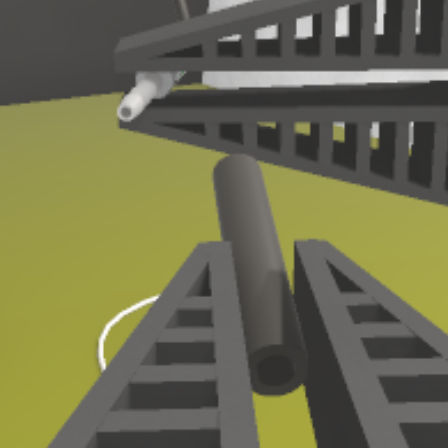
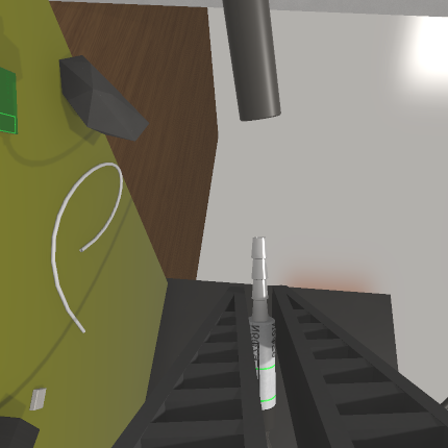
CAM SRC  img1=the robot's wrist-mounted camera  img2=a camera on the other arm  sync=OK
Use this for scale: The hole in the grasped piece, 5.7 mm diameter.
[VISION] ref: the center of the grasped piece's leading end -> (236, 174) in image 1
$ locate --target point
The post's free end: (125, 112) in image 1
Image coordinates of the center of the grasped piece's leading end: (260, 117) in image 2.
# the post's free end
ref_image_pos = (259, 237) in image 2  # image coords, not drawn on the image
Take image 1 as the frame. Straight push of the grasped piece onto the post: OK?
Not yet. Tilt the grasped piece's back end 14.2° left and 8.1° up in the image, pivoting on its leading end. Shift the grasped piece 30.3 mm left and 1.3 mm up in the image. Then slide it straight on.
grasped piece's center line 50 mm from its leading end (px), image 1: (271, 348)
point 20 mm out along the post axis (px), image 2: (258, 172)
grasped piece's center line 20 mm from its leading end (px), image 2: (247, 19)
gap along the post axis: 30.4 mm
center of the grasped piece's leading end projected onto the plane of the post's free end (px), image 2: (261, 249)
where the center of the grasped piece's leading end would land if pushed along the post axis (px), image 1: (257, 124)
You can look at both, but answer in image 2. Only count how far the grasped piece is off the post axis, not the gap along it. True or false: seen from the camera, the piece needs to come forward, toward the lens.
False
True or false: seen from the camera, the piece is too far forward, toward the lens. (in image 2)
True
